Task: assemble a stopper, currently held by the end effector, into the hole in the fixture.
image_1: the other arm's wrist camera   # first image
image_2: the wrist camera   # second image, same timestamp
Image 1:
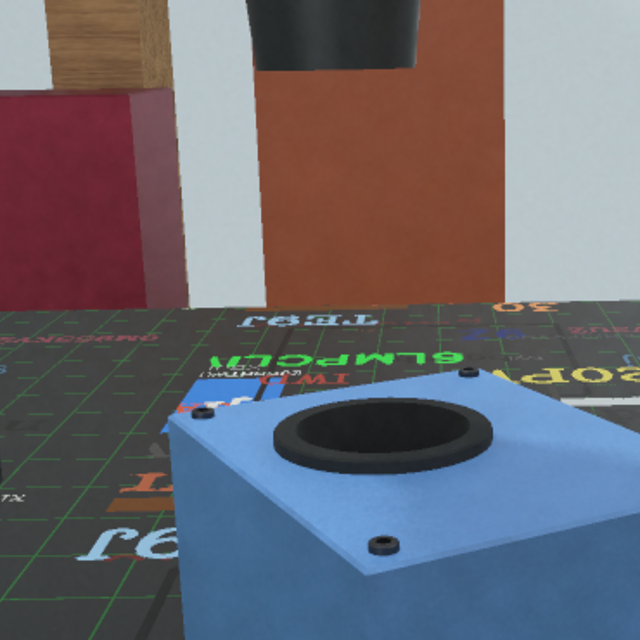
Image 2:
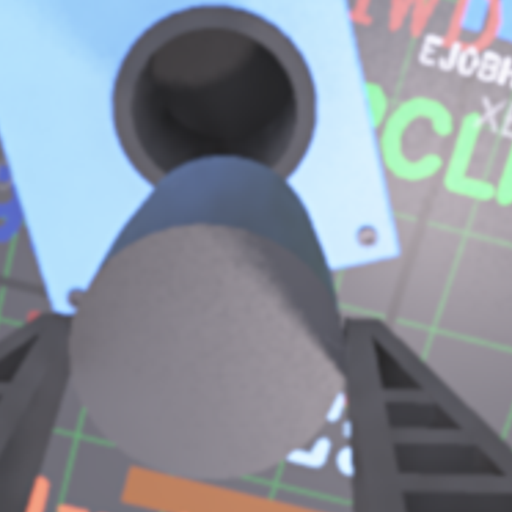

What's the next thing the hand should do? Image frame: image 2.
Move the stopper 5 mm left and 5 mm up in the image. Then slide it straight in.
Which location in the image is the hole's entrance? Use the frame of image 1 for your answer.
(383, 426)
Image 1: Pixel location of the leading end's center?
(336, 68)
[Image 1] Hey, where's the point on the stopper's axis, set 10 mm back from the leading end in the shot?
(333, 7)
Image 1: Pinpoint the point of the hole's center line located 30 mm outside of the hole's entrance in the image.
(378, 261)
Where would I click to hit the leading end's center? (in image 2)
(224, 245)
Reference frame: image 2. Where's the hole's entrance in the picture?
(214, 110)
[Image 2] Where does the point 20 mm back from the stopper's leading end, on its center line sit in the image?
(217, 294)
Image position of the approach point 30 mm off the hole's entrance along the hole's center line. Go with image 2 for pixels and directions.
(204, 151)
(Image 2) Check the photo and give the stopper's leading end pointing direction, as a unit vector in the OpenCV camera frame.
[0.00, -0.34, 0.94]
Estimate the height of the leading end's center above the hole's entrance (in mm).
62
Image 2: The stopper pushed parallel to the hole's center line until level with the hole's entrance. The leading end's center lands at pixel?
(241, 138)
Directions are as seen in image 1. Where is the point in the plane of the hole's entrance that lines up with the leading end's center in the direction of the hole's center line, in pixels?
(349, 420)
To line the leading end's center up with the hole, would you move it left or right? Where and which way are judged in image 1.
Right
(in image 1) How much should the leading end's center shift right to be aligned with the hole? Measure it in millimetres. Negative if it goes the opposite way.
6
